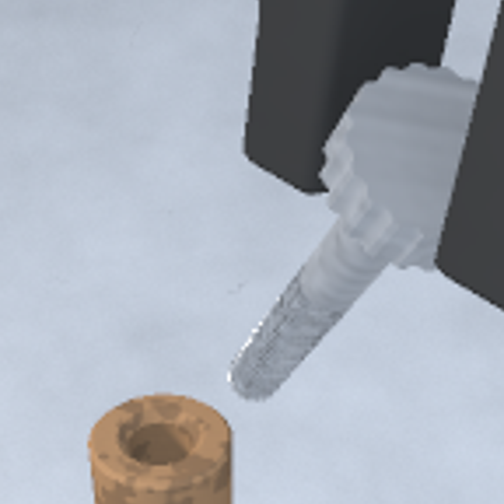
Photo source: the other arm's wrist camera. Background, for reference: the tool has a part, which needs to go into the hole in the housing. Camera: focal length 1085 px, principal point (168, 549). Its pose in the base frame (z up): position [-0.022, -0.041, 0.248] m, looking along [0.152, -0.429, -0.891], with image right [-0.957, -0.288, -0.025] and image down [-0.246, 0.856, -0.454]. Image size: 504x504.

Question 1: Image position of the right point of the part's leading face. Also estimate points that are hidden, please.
(278, 379)

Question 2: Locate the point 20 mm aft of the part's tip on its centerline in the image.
(356, 250)

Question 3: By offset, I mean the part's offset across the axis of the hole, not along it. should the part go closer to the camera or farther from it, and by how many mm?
closer to the camera, 3 mm

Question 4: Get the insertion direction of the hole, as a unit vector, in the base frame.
[-0.10, 0.27, -0.96]

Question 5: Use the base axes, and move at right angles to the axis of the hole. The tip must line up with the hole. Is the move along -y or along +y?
+y

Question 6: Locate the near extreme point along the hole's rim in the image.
(159, 458)

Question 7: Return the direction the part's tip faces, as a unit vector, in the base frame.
[0.31, -0.16, -0.94]

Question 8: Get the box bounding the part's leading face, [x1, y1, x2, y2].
[227, 352, 278, 402]

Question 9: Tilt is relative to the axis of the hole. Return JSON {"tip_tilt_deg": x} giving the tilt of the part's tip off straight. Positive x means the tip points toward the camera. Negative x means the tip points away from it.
{"tip_tilt_deg": -31}

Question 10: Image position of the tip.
(252, 377)

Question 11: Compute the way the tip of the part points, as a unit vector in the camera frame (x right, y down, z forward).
[-0.22, 0.22, 0.95]

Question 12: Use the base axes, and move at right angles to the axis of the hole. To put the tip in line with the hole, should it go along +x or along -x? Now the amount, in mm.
6 mm +x
